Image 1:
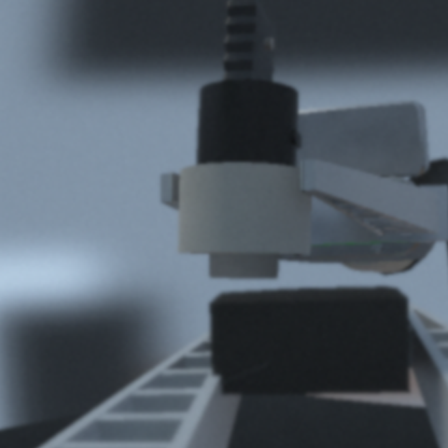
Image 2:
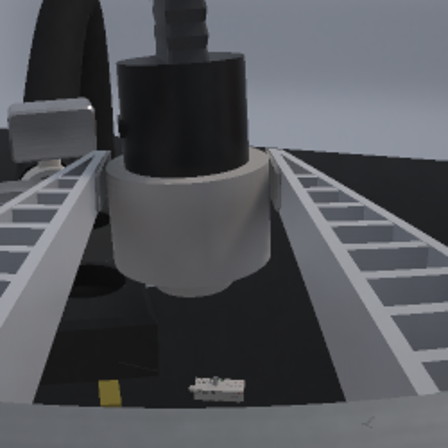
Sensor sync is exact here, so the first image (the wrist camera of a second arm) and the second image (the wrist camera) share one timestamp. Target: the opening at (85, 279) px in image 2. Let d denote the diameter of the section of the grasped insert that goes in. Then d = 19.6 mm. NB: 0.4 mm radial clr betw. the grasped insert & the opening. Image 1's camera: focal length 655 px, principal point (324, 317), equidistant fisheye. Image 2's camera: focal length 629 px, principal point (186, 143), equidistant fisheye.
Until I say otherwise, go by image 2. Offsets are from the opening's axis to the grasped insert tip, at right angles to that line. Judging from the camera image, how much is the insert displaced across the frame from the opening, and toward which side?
26.8 mm toward the right

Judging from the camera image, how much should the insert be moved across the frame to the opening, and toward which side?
26.8 mm toward the left

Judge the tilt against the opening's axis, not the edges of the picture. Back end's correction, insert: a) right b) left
a

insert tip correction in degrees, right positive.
-3

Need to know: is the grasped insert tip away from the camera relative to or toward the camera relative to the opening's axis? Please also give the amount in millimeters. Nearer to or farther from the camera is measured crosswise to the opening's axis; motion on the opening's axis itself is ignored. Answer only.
9.3 mm toward

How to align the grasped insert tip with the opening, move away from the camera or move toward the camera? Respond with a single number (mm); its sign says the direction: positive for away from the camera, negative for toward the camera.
9.3
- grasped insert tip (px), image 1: (243, 278)
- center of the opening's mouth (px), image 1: (333, 287)
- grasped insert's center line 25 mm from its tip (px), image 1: (245, 188)
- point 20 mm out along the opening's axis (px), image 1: (331, 209)
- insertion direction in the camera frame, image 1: [0.02, 1.00, 0.05]
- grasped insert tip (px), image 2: (194, 280)
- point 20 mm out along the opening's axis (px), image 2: (81, 205)
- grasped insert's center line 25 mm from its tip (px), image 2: (188, 180)
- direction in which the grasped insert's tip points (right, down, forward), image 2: [0.06, 0.97, 0.21]
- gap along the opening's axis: 3.2 mm
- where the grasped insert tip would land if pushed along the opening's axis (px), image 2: (194, 291)
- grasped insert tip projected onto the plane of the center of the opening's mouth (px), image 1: (243, 289)

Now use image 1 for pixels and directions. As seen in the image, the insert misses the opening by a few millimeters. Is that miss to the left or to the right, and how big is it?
To the left, 23.9 mm
